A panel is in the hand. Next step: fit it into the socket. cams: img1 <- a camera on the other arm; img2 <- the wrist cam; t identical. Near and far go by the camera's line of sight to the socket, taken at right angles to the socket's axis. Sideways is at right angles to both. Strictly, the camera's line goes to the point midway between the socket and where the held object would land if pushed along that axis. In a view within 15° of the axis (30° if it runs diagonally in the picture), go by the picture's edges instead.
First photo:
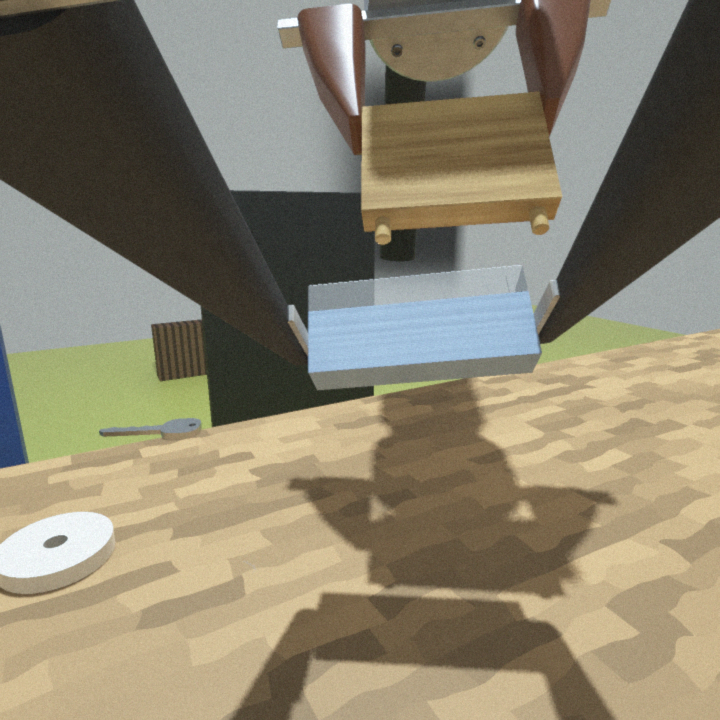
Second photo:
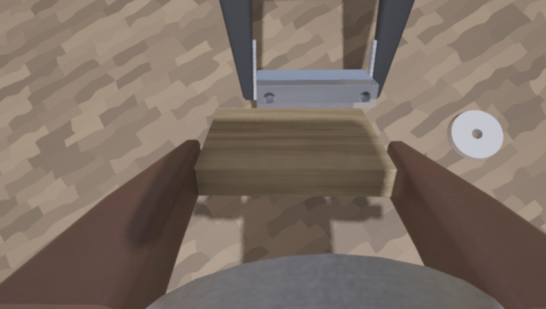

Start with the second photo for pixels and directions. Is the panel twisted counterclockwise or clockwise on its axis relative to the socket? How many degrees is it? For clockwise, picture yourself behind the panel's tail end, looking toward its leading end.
0°
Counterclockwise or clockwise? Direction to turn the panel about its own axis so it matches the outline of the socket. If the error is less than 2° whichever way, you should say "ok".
ok
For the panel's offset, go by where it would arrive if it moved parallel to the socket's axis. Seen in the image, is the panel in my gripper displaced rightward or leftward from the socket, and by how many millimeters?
Leftward, 14.7 mm
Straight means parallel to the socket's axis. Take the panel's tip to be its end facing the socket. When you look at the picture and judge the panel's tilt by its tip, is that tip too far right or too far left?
The tip is too far right.
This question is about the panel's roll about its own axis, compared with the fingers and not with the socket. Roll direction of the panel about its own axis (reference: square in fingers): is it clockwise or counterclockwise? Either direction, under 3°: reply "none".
none
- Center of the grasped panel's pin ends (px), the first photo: (460, 235)
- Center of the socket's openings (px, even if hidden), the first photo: (413, 286)
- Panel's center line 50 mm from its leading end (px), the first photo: (449, 121)
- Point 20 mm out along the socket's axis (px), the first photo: (408, 232)
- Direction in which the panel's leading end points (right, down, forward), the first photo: [-0.01, 0.90, -0.44]
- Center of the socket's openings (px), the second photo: (317, 97)
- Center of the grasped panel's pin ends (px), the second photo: (288, 111)
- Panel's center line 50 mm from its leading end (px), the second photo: (294, 174)
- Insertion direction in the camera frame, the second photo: [-0.05, -0.49, 0.87]
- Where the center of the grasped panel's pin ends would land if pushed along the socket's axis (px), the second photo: (285, 98)
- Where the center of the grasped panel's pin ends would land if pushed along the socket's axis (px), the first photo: (468, 282)
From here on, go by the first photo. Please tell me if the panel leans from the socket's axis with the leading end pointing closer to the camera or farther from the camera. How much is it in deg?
Closer, 1°
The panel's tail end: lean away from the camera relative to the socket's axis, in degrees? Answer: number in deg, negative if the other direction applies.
1
